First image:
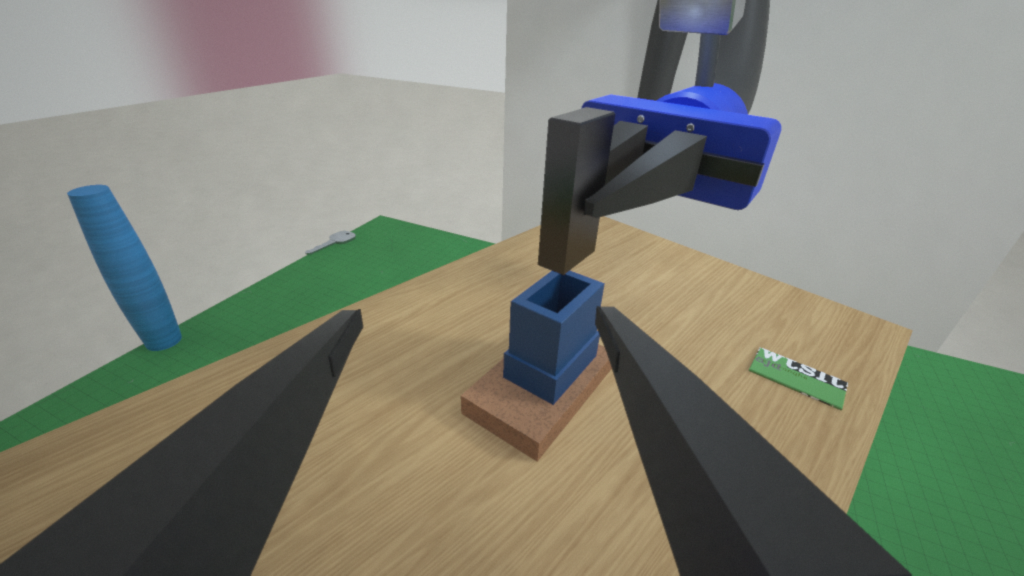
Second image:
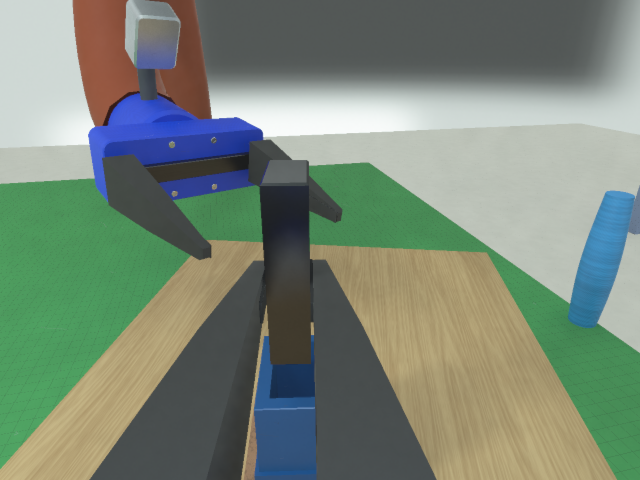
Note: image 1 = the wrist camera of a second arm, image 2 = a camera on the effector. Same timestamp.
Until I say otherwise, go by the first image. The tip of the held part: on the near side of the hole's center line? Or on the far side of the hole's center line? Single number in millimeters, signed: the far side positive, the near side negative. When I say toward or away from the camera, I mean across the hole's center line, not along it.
4
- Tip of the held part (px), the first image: (566, 259)
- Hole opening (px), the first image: (559, 291)
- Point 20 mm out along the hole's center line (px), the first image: (562, 260)
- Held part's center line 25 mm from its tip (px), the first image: (571, 216)
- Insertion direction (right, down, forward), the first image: [-0.03, 0.84, 0.54]
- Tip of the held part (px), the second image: (292, 339)
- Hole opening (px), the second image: (294, 367)
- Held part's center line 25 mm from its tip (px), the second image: (290, 290)
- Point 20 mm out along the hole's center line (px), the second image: (293, 332)
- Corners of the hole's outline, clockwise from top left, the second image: (274, 342), (314, 341), (317, 397), (269, 398)
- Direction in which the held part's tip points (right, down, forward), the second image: [0.00, 0.91, 0.41]
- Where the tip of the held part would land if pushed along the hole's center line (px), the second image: (293, 373)
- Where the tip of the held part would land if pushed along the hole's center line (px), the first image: (563, 288)
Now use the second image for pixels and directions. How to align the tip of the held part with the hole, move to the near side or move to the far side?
Far side
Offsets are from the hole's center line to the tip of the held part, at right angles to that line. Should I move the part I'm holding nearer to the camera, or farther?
I should move it farther.
